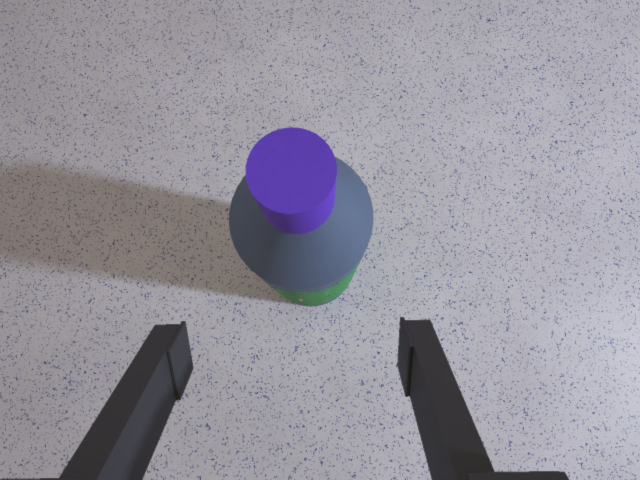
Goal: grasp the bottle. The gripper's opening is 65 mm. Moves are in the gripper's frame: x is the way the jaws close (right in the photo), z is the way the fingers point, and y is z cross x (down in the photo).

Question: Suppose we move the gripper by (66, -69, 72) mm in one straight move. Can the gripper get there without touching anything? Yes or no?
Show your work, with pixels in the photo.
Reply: Path of the gripper's tip: (293, 343) to (459, 88)
Height above the table: 165 mm to 146 mm
After 43 mm, a finger hits the bottle at (266, 214).
Answer: No

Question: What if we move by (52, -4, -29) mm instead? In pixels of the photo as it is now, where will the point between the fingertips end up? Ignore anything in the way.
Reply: (499, 399)

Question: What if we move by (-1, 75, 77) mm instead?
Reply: (307, 370)
